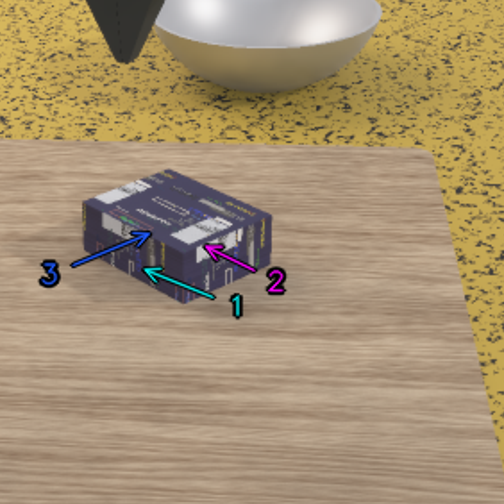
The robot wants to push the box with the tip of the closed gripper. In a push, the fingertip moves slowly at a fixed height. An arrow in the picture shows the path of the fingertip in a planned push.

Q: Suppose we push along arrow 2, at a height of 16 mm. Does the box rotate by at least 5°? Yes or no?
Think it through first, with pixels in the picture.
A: The push goes from (254, 270) to (206, 246).
In the picture, it goes mostly left.
The center of mass is at (175, 233).
The push's line passes through the center of mass.
Pushing left, through the center of mass, slides it with almost no turn.
Answer: No
